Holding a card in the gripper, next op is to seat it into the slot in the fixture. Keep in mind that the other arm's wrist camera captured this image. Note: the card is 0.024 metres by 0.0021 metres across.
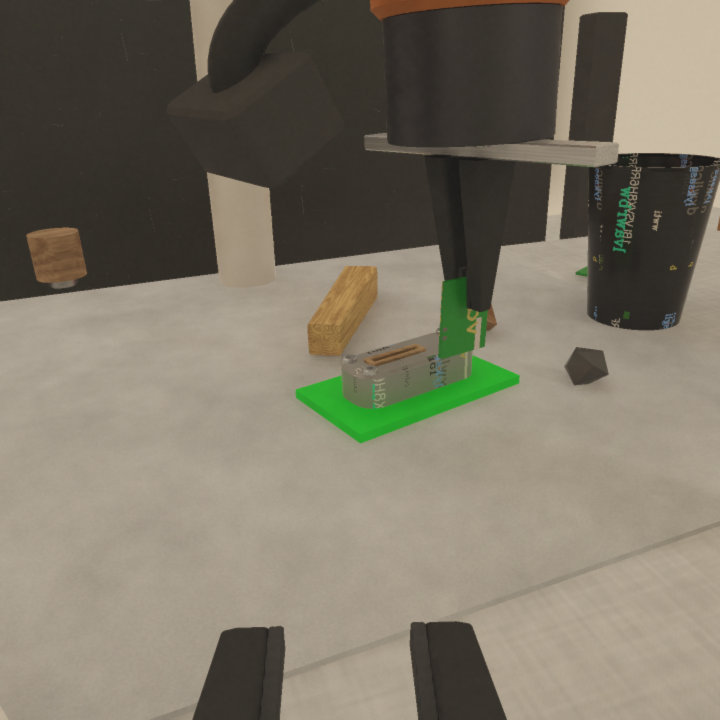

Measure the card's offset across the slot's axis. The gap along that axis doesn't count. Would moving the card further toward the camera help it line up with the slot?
No
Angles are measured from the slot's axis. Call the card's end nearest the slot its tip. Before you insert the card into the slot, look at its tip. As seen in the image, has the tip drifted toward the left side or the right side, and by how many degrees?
The left side, 2 degrees
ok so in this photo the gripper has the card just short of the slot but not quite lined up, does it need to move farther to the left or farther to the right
farther to the left
